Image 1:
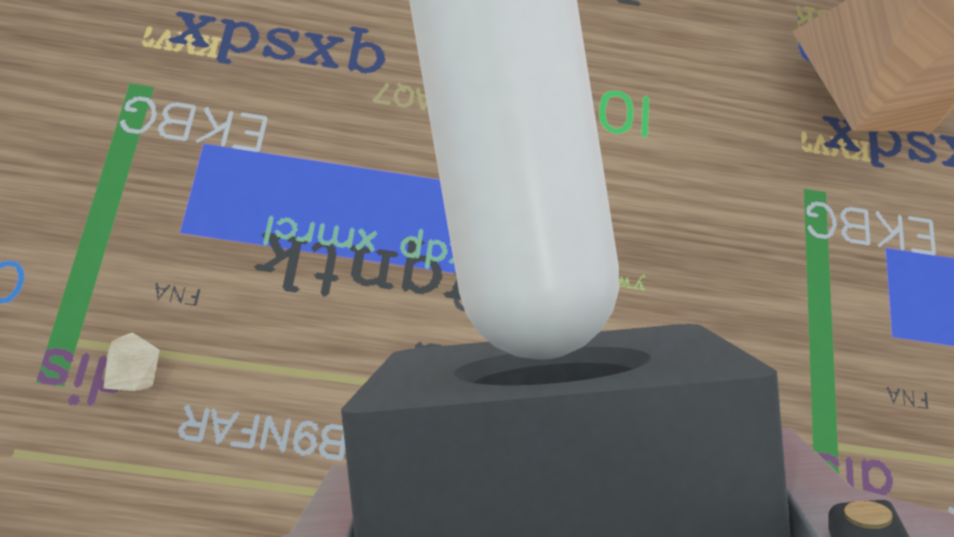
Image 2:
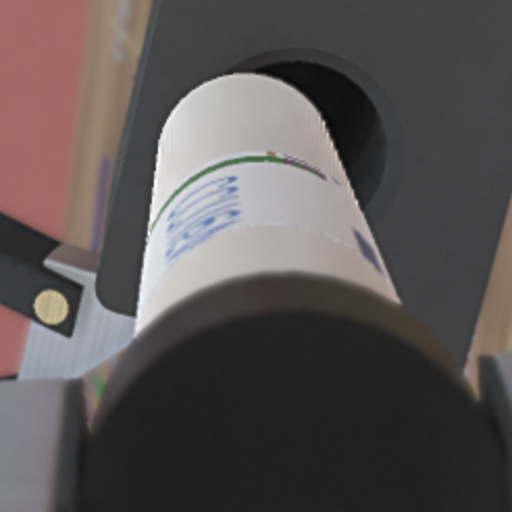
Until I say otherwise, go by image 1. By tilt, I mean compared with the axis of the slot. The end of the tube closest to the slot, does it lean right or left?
It leans right.
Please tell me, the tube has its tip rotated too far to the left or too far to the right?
Too far to the right.
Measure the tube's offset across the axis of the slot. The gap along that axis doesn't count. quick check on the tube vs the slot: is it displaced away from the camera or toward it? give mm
toward the camera, 7 mm
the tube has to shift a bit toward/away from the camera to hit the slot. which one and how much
away, 7 mm
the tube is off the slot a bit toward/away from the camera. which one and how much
toward, 7 mm
